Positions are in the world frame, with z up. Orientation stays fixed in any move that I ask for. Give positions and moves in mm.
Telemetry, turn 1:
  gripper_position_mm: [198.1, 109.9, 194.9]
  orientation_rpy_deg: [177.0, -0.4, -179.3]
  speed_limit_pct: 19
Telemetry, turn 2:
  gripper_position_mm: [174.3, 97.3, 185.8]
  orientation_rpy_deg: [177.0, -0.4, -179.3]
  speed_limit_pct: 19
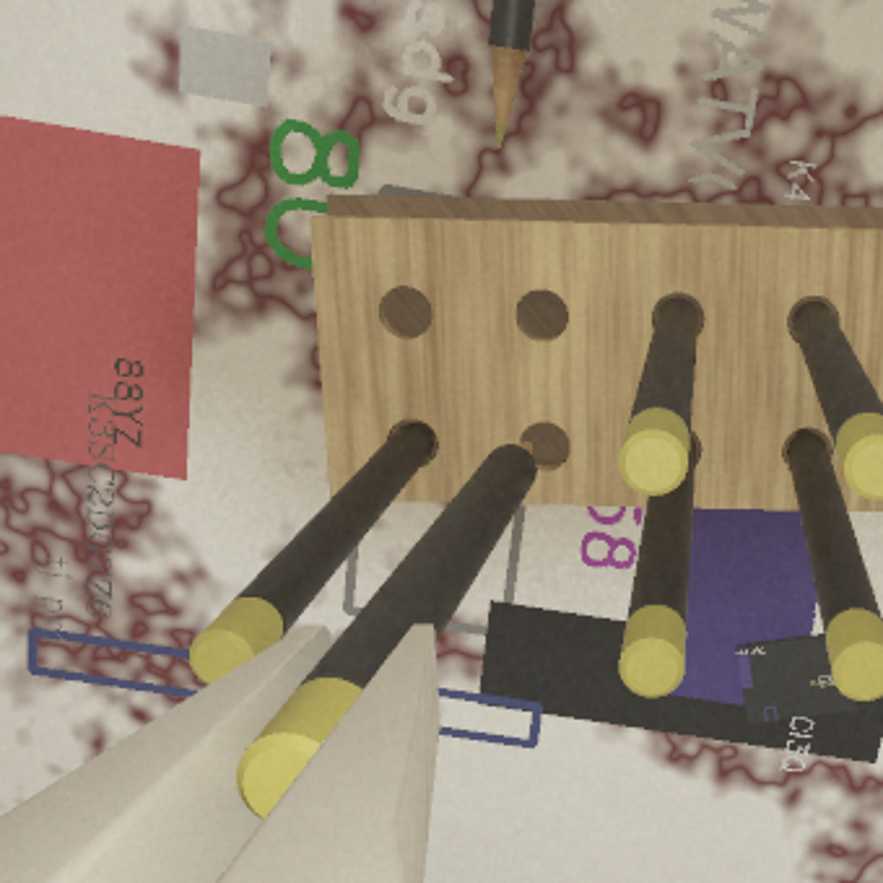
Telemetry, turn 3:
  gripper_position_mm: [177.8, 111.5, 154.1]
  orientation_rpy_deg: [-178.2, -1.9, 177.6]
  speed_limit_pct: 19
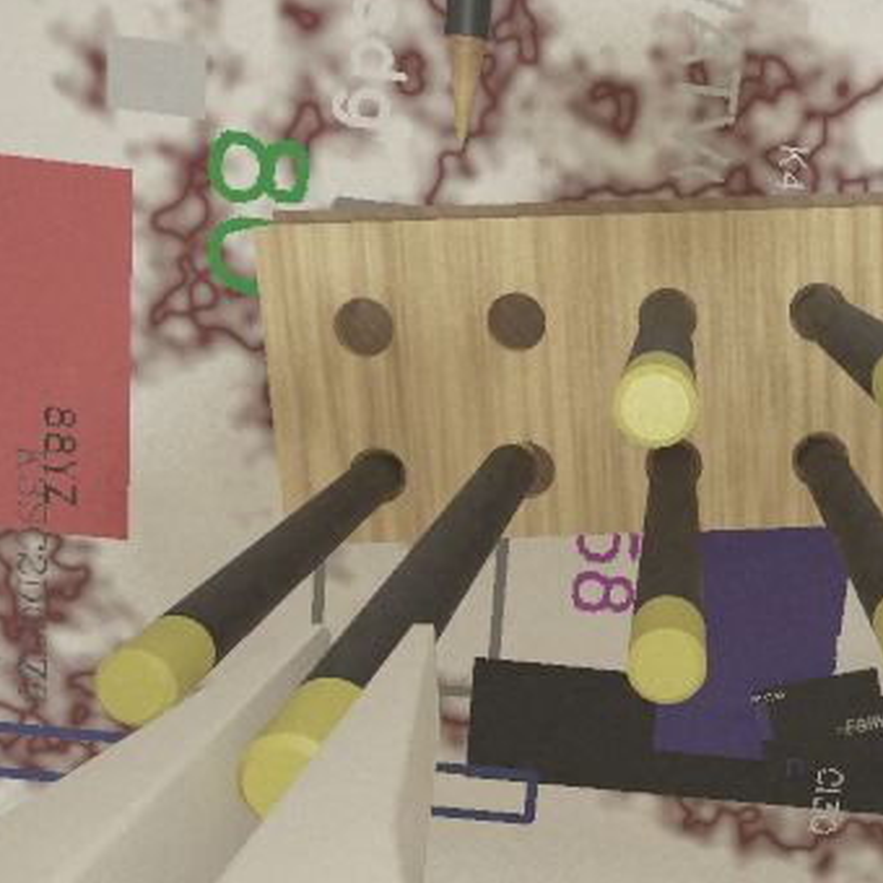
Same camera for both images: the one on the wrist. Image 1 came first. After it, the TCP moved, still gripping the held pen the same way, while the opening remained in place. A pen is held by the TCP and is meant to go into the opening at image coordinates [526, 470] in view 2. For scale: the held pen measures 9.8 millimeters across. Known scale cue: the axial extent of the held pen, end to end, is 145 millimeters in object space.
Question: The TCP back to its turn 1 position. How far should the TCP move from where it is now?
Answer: [20.3, -1.6, 40.8]
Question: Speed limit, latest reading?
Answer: 19%
